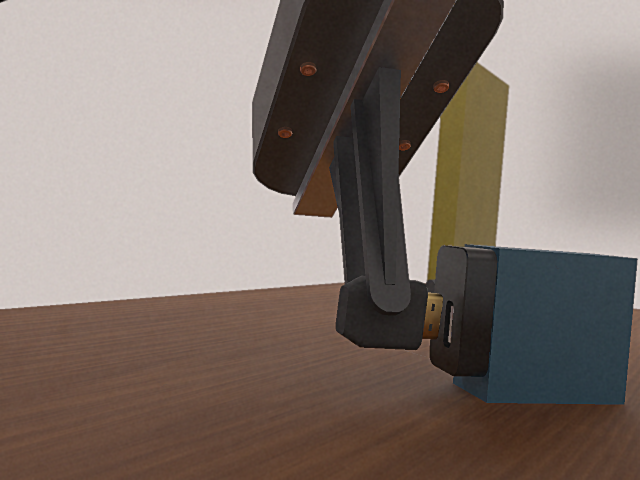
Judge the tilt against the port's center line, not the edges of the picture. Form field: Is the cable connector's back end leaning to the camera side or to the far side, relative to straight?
The back end leans 5° to the camera side.
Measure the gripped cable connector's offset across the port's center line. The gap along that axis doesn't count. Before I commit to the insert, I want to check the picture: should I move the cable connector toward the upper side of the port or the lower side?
Move it toward the lower side in the picture.
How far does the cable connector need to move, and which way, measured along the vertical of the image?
2.1 mm toward the bottom
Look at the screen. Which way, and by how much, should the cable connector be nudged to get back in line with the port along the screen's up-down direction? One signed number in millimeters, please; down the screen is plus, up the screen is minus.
+2.1 mm
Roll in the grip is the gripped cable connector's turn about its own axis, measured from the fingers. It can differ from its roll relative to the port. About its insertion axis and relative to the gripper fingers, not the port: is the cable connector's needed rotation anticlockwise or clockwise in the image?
anticlockwise
